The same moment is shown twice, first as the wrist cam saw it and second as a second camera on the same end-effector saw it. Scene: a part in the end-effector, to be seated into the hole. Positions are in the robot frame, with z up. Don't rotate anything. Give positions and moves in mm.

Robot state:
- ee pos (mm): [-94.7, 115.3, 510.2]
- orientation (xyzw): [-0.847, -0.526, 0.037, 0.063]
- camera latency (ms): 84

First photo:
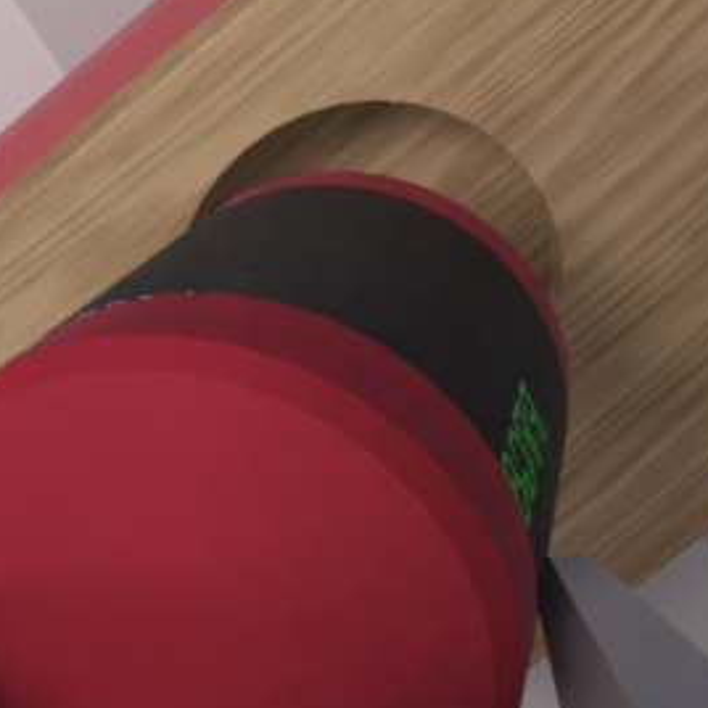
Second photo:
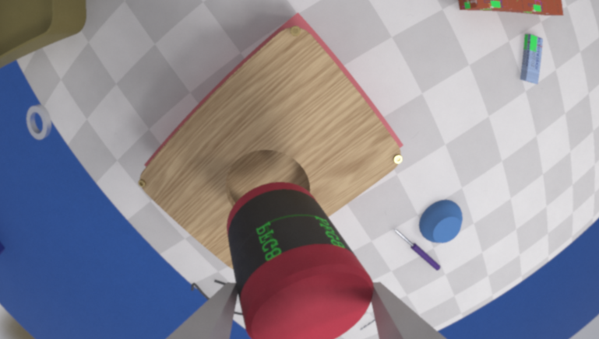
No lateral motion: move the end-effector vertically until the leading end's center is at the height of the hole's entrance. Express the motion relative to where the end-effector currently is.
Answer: [0.0, 0.0, -37.8]

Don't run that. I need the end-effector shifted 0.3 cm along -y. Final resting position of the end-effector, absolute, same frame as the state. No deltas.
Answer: [-94.7, 112.3, 510.2]
